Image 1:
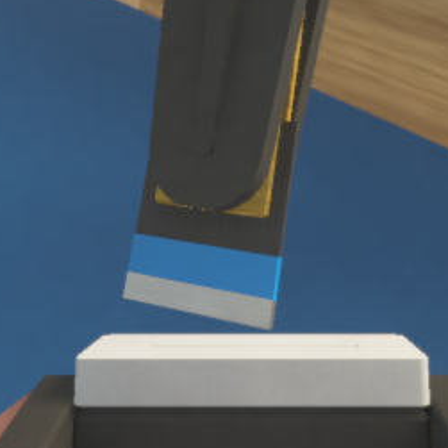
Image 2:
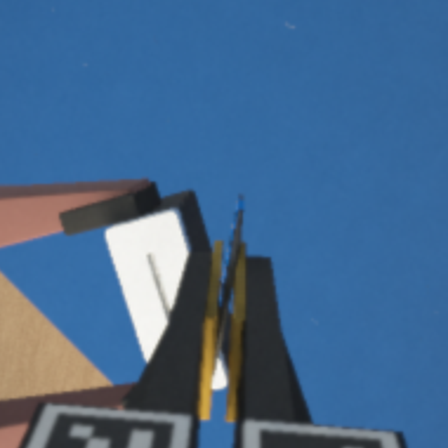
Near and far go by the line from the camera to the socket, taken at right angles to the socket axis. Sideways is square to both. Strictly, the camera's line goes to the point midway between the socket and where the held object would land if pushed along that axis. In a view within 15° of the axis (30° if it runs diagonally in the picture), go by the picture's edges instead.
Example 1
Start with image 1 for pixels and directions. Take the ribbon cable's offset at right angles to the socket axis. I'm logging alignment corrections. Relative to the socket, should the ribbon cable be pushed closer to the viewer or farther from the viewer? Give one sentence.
It should be pushed closer to the viewer.
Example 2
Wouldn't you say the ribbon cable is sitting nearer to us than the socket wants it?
No
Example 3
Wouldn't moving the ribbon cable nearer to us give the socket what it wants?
Yes
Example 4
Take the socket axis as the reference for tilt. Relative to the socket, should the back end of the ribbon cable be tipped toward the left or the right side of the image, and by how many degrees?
Toward the left side, 8 degrees
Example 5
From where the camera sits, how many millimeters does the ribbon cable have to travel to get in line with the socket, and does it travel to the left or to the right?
8.1 mm, to the right
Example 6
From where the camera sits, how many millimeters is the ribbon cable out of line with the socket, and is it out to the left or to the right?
8.1 mm, to the left
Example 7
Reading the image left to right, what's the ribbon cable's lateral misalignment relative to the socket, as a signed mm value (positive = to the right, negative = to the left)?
-8.1 mm
